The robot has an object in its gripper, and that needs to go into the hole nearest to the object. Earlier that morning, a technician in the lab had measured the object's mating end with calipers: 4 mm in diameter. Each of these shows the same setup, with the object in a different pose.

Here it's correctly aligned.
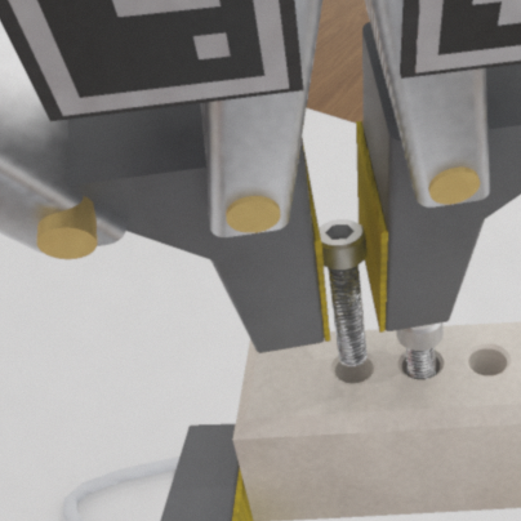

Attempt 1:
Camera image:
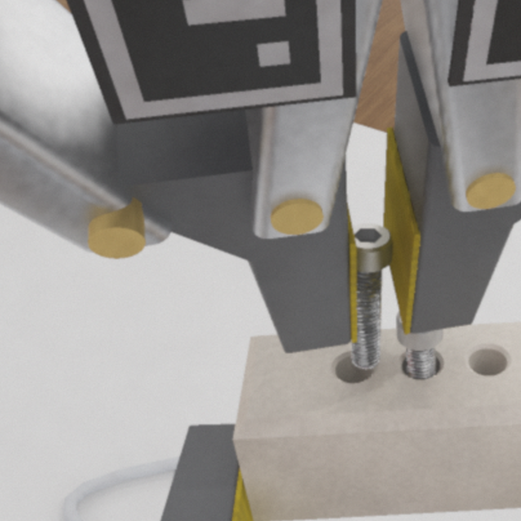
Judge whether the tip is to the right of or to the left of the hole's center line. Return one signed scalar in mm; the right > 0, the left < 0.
2

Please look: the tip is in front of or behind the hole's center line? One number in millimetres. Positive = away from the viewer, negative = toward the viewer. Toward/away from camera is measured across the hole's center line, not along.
1

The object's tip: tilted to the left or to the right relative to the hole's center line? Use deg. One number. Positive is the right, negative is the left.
-4.5

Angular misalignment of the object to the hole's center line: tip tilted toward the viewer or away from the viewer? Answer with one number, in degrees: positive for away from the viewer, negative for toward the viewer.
-0.6

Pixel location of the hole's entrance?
[354, 366]

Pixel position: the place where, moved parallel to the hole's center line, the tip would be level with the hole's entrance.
[366, 361]

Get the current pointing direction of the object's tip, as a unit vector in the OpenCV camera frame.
[-0.04, 0.80, 0.60]

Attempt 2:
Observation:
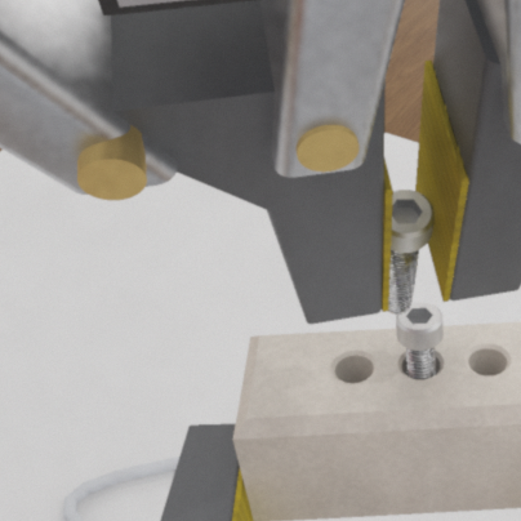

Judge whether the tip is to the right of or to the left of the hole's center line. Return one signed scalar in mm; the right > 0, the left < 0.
6

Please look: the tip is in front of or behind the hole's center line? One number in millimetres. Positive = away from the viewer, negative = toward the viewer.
-1

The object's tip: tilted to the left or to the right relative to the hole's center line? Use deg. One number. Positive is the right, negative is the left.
-3.2

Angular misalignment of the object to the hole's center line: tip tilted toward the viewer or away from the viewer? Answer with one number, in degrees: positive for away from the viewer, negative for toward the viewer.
23.1

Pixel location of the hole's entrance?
[354, 366]

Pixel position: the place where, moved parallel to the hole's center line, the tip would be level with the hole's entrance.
[400, 366]

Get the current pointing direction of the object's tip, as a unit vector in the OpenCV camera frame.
[-0.06, 0.49, 0.87]

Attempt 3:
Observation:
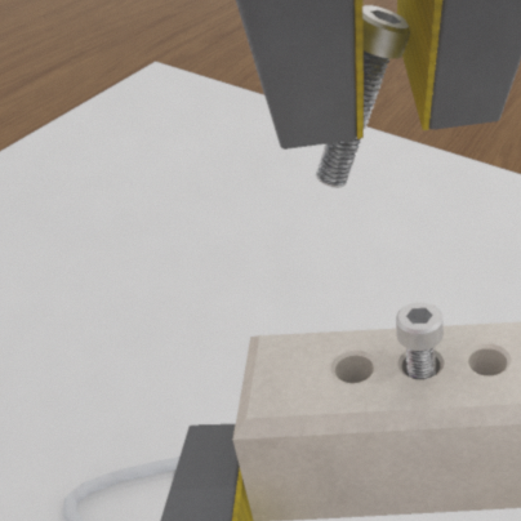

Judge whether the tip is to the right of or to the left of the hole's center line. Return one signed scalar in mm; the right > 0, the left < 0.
0

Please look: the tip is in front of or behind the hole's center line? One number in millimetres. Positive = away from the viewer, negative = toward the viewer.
5

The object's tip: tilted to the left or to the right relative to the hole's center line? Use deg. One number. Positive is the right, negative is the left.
-22.0

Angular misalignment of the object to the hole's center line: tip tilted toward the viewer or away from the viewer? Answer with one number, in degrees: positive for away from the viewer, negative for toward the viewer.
-1.2

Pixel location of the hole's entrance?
[354, 366]

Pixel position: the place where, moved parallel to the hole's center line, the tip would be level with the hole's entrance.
[348, 343]

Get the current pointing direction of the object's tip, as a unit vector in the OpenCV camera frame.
[-0.34, 0.78, 0.52]

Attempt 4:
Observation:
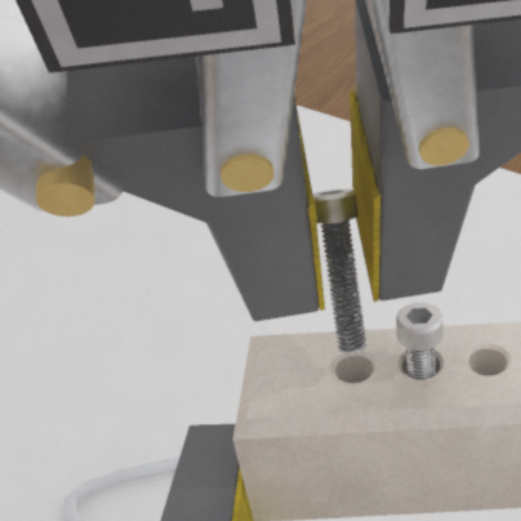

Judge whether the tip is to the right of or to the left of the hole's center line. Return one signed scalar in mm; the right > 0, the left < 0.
0

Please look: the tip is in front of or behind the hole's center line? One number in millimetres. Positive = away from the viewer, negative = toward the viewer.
-2

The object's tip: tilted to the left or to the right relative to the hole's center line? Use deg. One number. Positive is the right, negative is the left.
1.8

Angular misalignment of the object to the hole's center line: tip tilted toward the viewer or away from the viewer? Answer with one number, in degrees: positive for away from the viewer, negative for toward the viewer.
-24.4

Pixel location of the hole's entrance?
[354, 366]

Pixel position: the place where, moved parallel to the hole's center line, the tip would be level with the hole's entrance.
[355, 374]

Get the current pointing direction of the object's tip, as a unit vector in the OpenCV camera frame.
[0.12, 0.96, 0.24]
